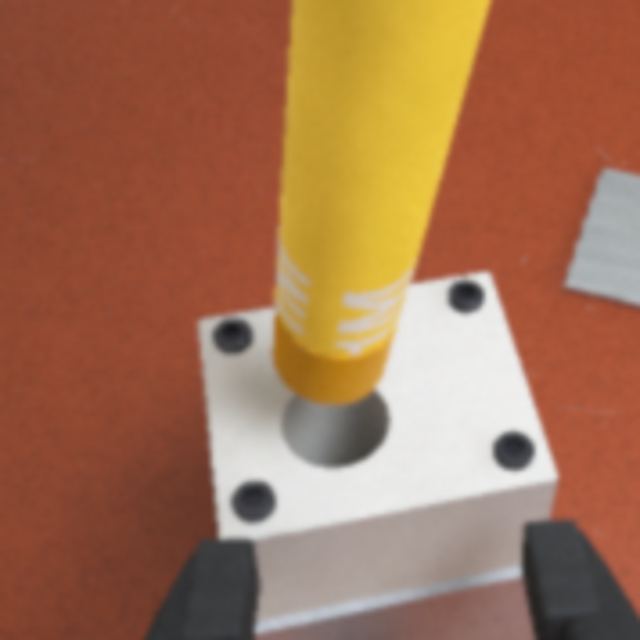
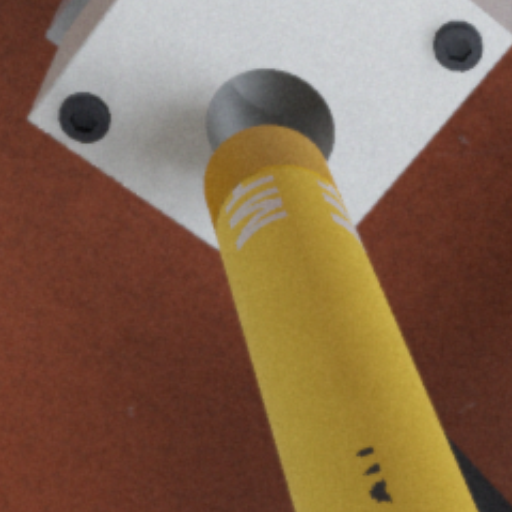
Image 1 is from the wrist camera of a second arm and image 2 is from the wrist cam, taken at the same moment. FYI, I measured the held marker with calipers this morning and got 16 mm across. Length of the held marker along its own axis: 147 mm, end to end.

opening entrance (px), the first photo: (336,421)
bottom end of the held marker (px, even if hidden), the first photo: (329,357)
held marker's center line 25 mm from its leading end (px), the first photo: (347,252)
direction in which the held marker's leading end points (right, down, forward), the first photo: [-0.21, 0.45, 0.87]
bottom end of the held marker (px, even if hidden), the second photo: (266,182)
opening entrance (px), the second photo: (270,129)
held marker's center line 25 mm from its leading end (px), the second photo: (297,267)
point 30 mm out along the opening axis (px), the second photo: (252,230)
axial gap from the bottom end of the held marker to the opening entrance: 16.9 mm
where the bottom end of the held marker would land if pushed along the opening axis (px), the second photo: (276,128)
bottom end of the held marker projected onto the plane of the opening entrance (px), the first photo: (340,422)

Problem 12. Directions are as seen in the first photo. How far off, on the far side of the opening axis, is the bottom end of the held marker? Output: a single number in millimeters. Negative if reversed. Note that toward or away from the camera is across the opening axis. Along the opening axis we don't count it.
-0.4

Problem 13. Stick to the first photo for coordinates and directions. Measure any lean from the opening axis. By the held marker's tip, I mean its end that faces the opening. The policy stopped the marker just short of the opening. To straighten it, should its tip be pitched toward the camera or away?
Its tip should be pitched toward the camera.

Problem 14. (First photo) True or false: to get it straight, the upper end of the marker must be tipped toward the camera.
False

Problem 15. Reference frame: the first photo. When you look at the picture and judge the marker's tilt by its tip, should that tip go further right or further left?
The tip should go further right.

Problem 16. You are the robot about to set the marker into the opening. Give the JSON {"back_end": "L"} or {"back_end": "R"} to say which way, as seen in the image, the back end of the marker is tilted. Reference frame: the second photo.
{"back_end": "R"}
